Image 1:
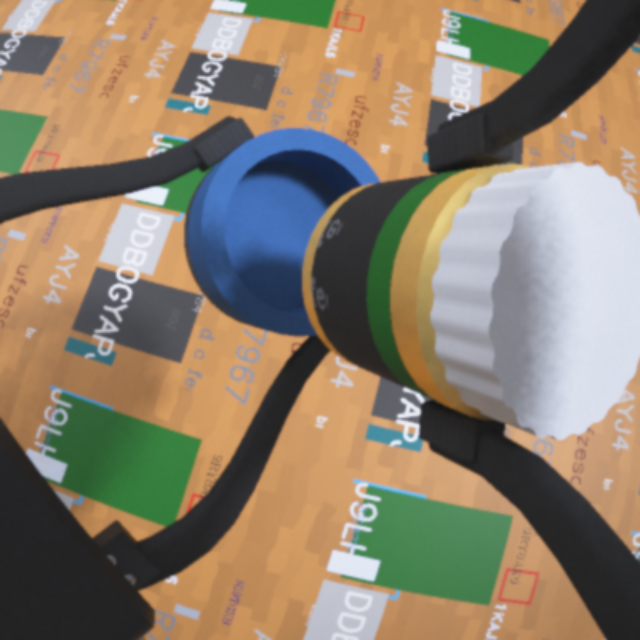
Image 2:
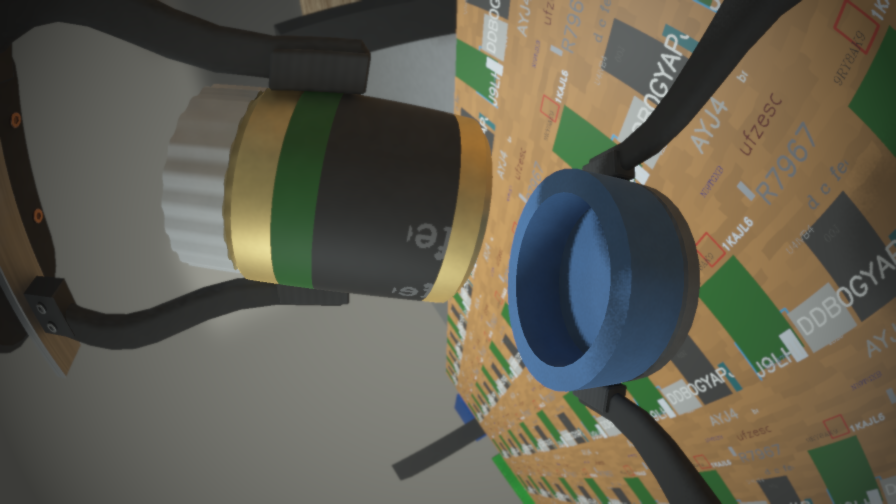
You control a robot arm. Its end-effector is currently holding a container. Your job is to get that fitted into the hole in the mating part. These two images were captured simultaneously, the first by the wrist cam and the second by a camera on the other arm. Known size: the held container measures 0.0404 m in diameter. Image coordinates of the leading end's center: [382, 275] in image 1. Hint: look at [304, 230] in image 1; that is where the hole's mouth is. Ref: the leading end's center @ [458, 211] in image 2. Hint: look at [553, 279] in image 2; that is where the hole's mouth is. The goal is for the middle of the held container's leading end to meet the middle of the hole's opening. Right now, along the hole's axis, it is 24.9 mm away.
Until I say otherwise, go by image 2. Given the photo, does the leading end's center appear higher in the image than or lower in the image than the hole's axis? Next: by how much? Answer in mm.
Higher, 14 mm
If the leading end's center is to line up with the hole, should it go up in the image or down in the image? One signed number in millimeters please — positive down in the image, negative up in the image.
14
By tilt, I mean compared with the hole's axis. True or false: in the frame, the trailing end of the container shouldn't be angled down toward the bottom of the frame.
False
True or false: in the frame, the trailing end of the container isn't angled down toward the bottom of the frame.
True
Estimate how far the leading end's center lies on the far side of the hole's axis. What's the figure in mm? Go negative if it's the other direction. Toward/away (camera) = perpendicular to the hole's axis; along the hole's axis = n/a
1
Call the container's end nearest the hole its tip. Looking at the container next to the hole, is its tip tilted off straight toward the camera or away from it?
Its tip is tilted off away from the camera.
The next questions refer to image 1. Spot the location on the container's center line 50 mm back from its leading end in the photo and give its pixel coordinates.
[556, 299]
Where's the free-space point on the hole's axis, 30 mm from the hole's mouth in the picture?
[361, 219]
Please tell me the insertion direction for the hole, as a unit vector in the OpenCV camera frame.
[-0.26, 0.02, 0.97]
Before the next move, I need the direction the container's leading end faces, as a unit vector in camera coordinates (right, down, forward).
[-0.27, -0.05, 0.96]
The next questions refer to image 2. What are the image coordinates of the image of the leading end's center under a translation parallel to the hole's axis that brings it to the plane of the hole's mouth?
[555, 222]
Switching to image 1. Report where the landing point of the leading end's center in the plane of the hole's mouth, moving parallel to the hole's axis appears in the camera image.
[332, 276]
